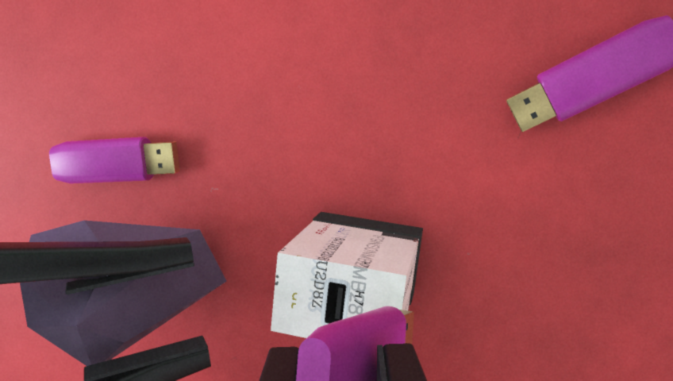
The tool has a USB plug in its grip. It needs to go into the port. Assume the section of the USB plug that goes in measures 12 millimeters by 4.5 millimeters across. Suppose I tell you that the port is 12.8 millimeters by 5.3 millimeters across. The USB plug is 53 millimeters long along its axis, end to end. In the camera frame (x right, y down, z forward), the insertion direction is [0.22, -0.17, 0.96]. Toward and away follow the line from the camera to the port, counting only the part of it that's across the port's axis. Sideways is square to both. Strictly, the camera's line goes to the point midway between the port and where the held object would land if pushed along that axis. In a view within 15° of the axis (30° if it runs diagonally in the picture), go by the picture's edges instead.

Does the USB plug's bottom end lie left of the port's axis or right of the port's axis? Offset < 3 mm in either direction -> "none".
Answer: right
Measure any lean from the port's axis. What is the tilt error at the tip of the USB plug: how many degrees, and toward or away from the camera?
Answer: 7.6° away from the camera
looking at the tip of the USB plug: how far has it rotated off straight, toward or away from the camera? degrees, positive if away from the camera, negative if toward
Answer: +7.6°
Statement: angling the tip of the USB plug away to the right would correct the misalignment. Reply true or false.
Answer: false
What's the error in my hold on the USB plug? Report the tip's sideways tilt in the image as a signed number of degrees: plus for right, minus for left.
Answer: 18.0°
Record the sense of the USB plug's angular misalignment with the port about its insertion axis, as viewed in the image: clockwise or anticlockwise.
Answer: anticlockwise
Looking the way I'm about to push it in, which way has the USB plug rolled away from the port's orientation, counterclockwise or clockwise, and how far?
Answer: Counterclockwise, 6.4°.
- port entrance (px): [335, 303]
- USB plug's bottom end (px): [405, 332]
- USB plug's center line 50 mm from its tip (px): [320, 370]
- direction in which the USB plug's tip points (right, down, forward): [0.45, 0.07, 0.89]
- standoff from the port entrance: 0.29 cm
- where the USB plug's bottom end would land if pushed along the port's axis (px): [406, 327]
